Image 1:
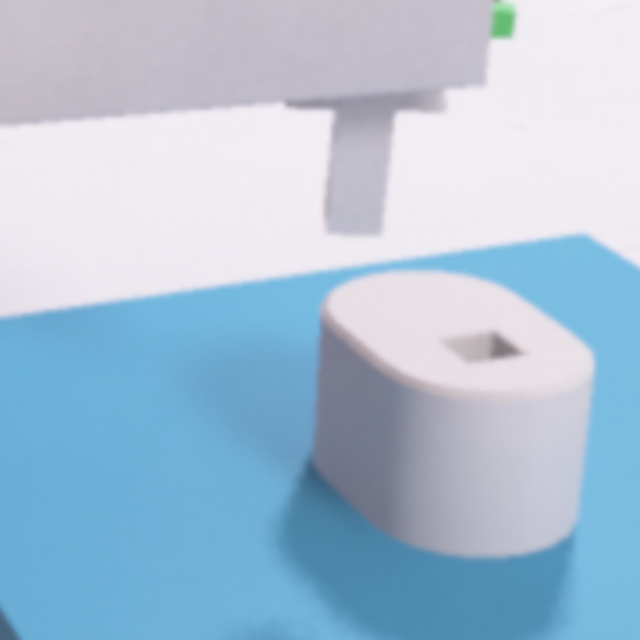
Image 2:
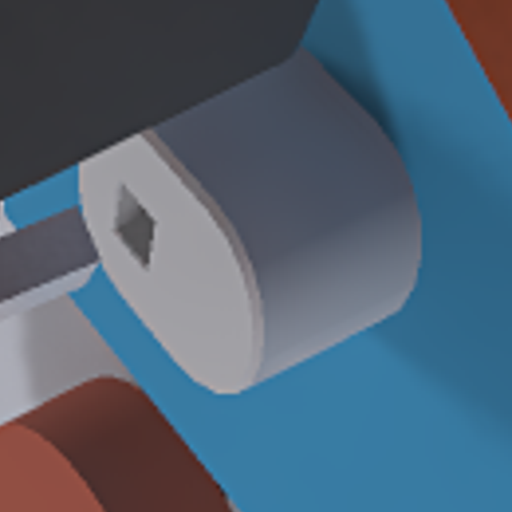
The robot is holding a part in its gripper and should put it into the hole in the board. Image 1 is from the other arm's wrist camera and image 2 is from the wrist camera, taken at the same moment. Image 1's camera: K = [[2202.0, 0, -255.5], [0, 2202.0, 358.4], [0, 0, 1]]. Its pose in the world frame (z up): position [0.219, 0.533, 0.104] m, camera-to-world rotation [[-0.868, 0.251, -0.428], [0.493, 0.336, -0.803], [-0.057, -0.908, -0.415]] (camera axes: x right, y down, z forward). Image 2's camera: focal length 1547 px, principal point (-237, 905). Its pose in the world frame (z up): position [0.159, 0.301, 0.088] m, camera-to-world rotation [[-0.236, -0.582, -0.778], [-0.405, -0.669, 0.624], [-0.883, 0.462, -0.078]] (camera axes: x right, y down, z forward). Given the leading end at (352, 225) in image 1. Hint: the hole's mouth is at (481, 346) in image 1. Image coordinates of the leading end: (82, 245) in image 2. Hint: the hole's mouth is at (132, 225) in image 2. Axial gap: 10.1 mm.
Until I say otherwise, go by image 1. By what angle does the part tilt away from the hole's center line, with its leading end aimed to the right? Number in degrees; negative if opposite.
-2
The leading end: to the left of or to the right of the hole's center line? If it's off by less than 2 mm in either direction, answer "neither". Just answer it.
Left
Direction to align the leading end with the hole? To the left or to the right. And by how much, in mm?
11.4 mm right
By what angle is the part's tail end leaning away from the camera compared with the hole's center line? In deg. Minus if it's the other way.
-4
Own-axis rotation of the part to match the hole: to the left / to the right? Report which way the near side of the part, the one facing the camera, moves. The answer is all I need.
Right
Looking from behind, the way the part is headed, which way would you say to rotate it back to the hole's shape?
Counterclockwise.
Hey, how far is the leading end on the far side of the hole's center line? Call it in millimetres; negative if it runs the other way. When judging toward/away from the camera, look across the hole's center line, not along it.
1.3
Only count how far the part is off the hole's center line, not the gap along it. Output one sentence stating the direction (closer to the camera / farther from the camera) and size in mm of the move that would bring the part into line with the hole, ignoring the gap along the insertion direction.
Move it 1.3 mm closer to the camera.
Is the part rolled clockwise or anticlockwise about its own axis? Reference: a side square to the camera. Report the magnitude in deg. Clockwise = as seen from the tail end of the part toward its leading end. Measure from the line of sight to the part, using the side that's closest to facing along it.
Hard to tell from this view: somewhere between 16° clockwise and 14° anticlockwise. I'd look again from closer, or from another side.
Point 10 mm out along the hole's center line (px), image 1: (490, 238)
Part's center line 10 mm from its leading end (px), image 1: (363, 117)
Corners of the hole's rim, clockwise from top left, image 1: (437, 338), (493, 330), (525, 353), (468, 362)
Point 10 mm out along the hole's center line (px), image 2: (32, 275)
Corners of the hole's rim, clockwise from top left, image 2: (119, 181), (153, 222), (146, 268), (113, 229)
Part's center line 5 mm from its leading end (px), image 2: (25, 269)
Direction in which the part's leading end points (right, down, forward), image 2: [0.91, -0.40, 0.05]
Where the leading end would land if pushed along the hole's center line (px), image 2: (192, 190)
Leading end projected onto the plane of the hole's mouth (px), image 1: (345, 331)
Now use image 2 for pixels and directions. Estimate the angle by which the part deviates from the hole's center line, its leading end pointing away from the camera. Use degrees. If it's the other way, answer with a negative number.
-3
